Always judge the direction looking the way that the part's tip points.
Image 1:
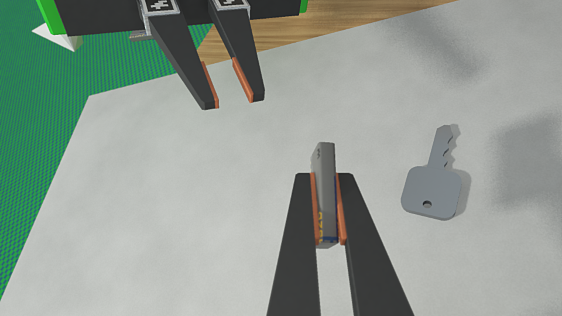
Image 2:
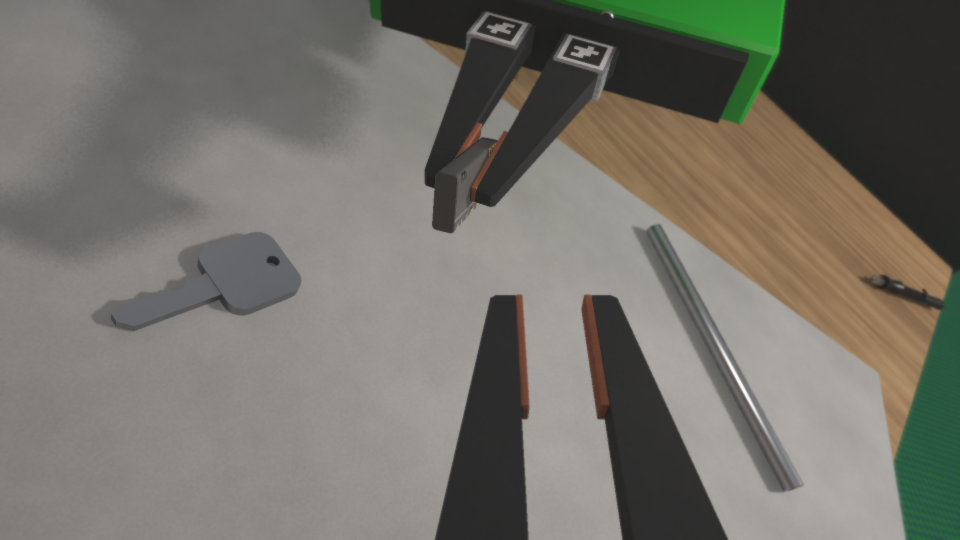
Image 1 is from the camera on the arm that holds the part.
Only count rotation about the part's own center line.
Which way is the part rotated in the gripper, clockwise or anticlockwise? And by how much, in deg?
Clockwise, 7°
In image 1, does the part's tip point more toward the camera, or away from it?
Away
